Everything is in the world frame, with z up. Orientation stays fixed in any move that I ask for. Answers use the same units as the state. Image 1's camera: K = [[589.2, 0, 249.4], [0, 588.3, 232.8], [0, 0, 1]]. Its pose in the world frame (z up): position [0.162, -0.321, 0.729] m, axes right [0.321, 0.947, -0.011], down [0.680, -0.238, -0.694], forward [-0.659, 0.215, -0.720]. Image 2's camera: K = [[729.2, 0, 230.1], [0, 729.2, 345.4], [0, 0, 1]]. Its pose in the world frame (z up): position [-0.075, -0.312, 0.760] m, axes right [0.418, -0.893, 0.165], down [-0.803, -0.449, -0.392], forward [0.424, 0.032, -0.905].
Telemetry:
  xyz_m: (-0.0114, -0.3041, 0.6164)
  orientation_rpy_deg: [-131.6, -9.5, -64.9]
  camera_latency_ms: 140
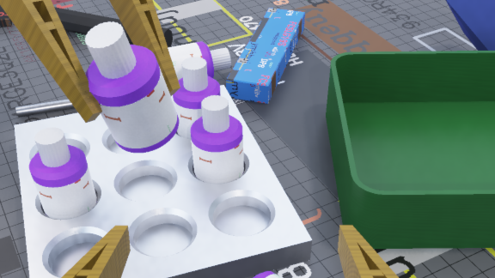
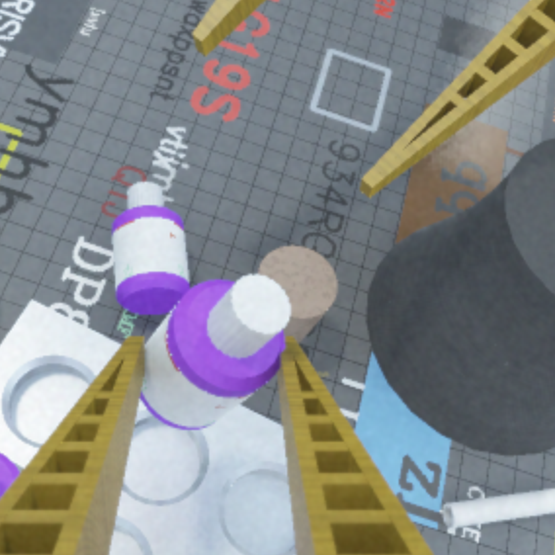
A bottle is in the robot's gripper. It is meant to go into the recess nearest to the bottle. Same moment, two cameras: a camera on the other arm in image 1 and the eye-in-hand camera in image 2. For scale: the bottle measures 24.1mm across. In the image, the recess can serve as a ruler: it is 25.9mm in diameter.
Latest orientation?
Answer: [-131.6, -9.5, -64.9]

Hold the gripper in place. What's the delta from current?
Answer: (0.0000, 0.0000, 0.0000)

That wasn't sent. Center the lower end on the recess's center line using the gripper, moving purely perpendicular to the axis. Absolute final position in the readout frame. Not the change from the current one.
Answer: (-0.0144, -0.3046, 0.6164)
